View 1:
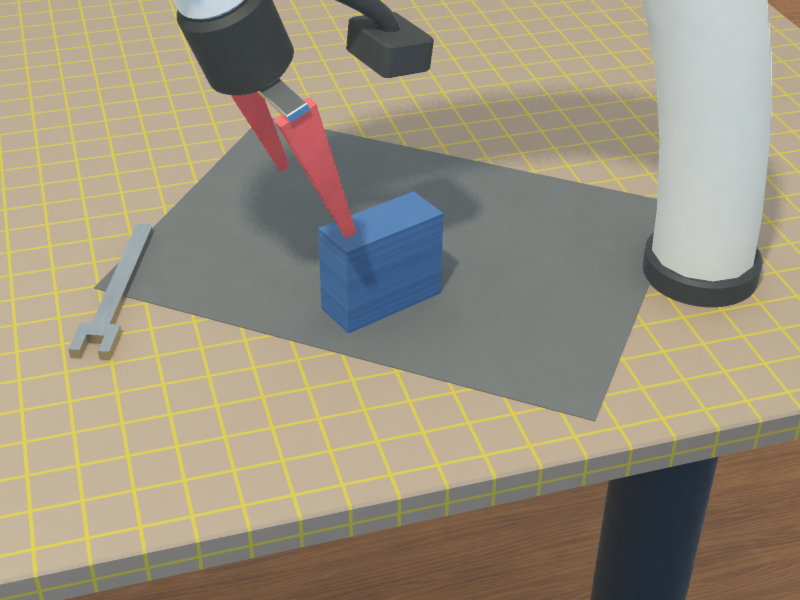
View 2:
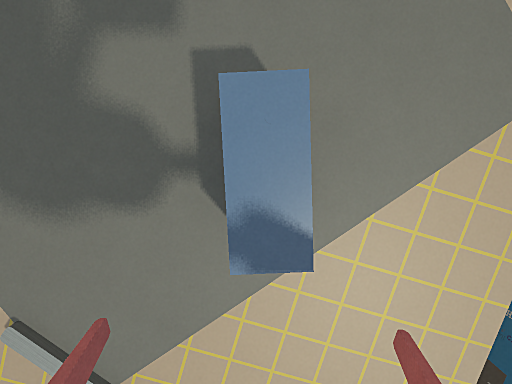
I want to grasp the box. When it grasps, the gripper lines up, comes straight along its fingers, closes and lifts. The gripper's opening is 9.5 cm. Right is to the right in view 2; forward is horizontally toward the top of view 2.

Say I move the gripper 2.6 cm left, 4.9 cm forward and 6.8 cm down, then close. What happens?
A finger hits the box on the way in.

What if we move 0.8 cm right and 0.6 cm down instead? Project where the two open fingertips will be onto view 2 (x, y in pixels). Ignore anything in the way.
(140, 315) and (410, 326)

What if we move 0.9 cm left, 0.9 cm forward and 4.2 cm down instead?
(135, 255) and (335, 262)

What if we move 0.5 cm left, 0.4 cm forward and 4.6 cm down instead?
(146, 262) and (340, 269)

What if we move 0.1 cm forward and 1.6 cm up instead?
(77, 357) and (423, 371)

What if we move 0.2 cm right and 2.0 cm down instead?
(138, 296) and (375, 305)

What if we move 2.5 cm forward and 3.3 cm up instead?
(21, 301) and (475, 318)
